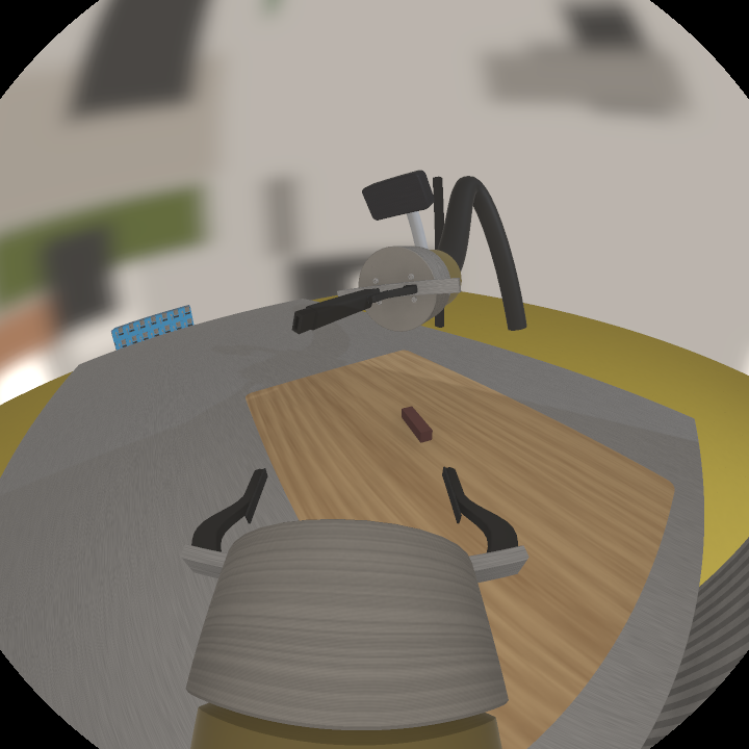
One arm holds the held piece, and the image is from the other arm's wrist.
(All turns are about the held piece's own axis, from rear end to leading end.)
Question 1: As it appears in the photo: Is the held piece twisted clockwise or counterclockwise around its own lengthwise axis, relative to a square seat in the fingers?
Clockwise
